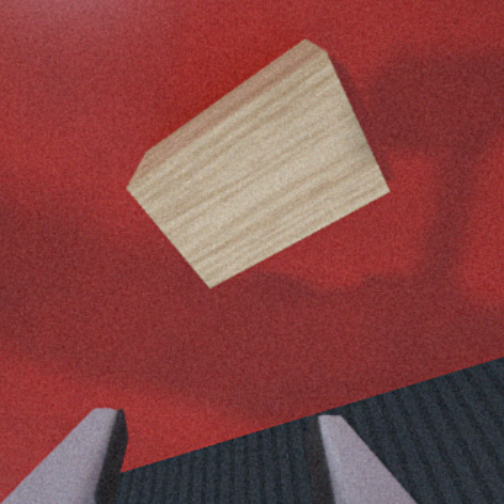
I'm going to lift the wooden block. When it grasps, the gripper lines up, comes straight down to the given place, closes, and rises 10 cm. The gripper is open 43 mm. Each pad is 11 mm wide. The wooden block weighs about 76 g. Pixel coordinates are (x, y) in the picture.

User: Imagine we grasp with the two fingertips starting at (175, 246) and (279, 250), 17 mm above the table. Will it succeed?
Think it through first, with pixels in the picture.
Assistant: Way in: clear.
The fingers overlap it by 21 mm from their tips.
They meet a corner or a slope.
That's too steep for friction to hold.
Answer: No.
